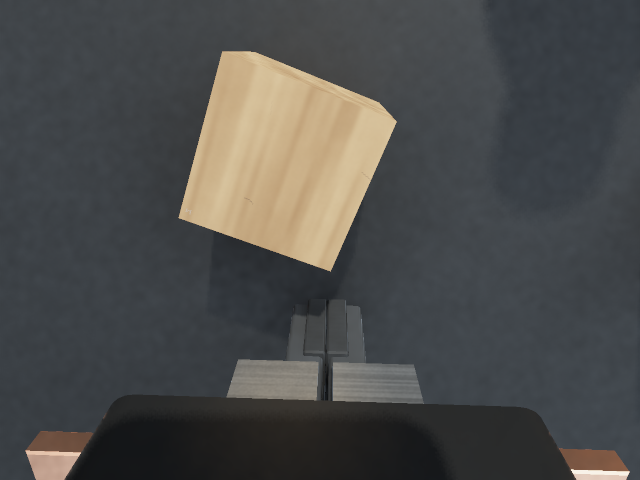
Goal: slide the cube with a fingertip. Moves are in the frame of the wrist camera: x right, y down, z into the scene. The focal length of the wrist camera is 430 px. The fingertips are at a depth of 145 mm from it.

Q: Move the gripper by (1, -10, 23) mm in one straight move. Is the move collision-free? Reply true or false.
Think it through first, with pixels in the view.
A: Path of the gripper's tip: (326, 325) to (327, 288)
Height above the table: 9 mm to -17 mm
After 9 mm, a finger hits the table at (311, 286).
Answer: false
